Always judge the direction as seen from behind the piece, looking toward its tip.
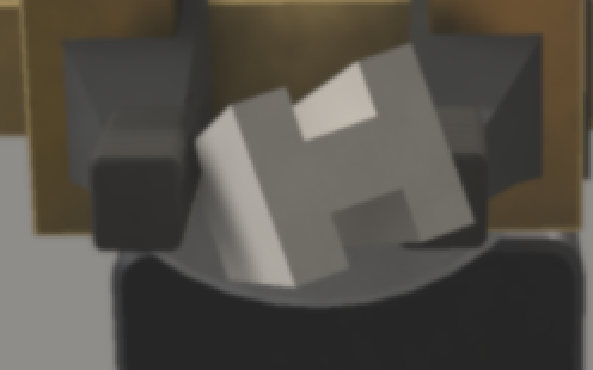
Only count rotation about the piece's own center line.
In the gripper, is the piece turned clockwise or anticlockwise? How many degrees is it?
19° clockwise
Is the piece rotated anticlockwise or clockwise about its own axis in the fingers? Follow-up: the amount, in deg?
19° clockwise
